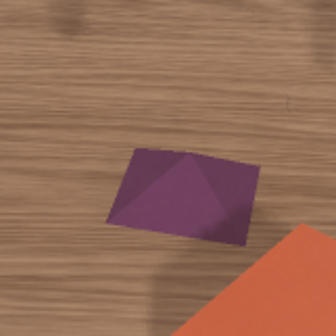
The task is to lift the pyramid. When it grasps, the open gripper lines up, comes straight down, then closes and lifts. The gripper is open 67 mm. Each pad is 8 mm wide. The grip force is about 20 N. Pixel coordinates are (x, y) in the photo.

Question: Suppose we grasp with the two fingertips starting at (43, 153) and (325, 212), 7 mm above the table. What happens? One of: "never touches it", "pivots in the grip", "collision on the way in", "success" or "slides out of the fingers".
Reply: slides out of the fingers
